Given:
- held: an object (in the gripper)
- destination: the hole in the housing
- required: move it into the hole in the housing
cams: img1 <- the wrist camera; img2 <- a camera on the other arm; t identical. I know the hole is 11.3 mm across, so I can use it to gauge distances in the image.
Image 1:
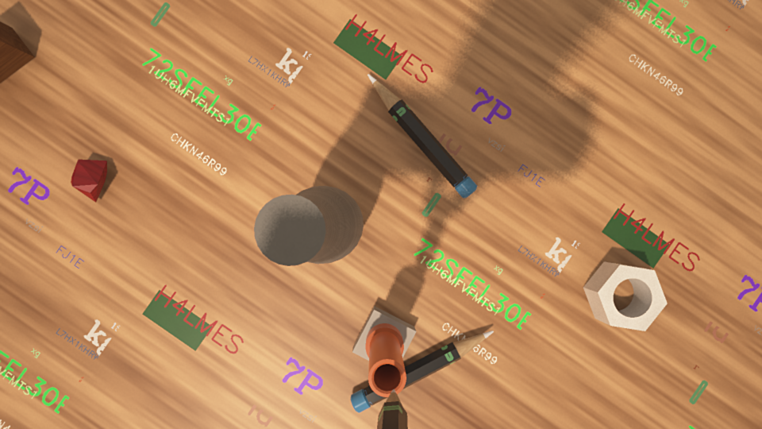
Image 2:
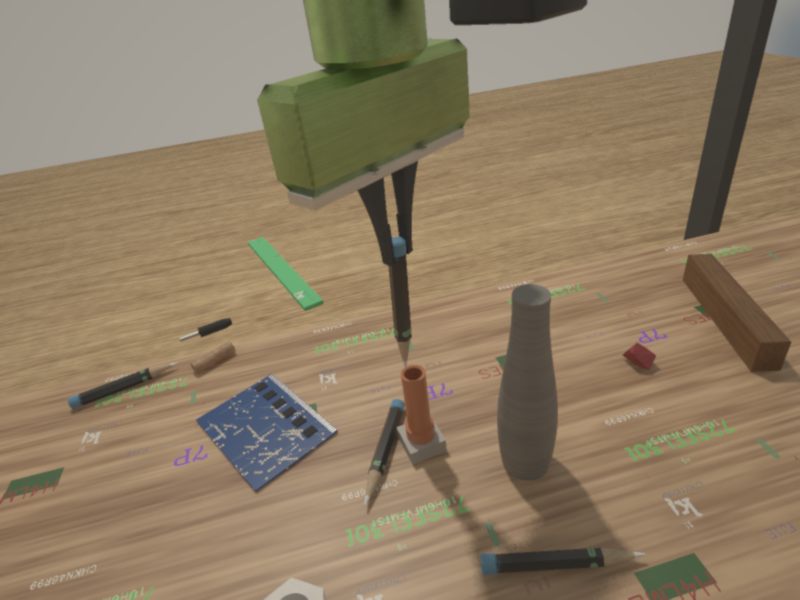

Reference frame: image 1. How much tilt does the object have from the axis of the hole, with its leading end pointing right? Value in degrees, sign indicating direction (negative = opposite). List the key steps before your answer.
Leading end at (393, 390)
30 mm back along its center line: (392, 424)
If it were straight, that would be at (397, 424)
The difference has a component of 5.1 px left
At about 2.97 px/mm, that's 5.1 / 2.97 = 1.7 mm
Its tail end leans asin(1.7 / 30) = 3° that way, so its leading end points right
Answer: +3

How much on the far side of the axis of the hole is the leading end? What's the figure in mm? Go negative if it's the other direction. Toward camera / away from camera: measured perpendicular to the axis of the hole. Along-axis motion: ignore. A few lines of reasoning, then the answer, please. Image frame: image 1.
Image 1: leading end at (393, 390), hole at (387, 378)
Image 2: leading end at (405, 367), hole at (413, 372)
Let g be the gap along the axis, d the offset away from image 1's camera, and s the offset to the right in image 1
s ≈ 2.1 mm
In image 1 it looks 4.9 mm out along the axis: 0.33 g + 0.94 d - 0.01 s = 4.9
In image 2 it looks 4.0 mm out along the axis: 0.75 g + 0.42 d - 0.52 s = 4.0
Solving: g = 4.8 mm, d = 3.5 mm
Answer: +3.5

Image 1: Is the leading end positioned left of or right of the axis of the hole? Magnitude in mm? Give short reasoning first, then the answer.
Leading end at (393, 390), hole at (387, 378)
Gap along the axis ≈ 4.8 mm
Pushed straight in, it lands at (393, 386)
Its miss has a component of 5.1 px right
Scale that way ≈ 2.43 px/mm
Offset = 5.1 / 2.43 = 2.1 mm
Answer: 2.1 mm right
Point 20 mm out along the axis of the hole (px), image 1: (388, 397)
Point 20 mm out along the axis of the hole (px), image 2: (409, 347)
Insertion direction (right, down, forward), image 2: [0.11, 0.83, 0.54]
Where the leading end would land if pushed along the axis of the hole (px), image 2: (406, 373)

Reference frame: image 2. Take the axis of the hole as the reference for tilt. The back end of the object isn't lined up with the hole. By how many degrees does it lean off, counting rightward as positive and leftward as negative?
+3°

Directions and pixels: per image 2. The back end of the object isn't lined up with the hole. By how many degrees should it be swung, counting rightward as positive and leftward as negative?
-3°

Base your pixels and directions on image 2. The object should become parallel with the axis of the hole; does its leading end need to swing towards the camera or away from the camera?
Away

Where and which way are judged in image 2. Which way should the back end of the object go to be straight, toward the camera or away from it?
Toward the camera, by 2°.
